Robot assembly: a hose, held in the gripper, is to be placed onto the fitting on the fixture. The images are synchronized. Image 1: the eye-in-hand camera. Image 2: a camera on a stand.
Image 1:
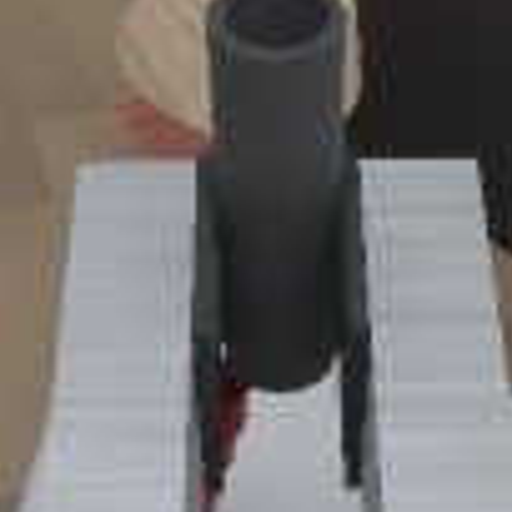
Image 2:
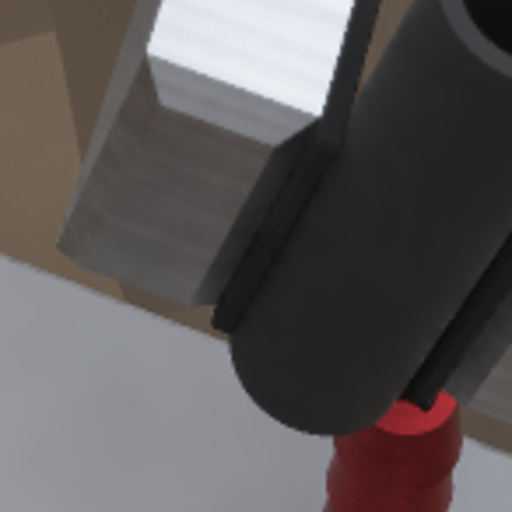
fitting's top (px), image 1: [219, 378]
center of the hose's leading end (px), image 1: [281, 352]
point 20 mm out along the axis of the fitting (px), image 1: [258, 248]
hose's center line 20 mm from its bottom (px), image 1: [279, 214]
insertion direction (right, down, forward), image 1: [-0.23, 0.63, 0.74]
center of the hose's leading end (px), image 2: [316, 355]
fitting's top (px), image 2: [405, 389]
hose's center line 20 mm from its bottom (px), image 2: [411, 201]
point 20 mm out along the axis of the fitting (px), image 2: [433, 214]
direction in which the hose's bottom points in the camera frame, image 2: [-0.24, 0.55, 0.80]
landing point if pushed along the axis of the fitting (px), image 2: [312, 386]
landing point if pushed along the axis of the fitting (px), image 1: [273, 375]

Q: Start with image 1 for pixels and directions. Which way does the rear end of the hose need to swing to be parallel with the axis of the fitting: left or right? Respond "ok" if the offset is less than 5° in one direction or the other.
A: right

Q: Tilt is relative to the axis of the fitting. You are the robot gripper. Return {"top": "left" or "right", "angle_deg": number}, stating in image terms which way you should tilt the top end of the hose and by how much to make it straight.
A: {"top": "right", "angle_deg": 13}

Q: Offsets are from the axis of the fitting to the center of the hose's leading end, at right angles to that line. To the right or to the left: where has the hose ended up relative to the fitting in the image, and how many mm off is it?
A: To the right, 5.2 mm

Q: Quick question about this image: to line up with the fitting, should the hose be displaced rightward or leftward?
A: It should be displaced leftward.

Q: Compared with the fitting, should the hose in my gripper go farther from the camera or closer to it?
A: It should go closer to the camera.
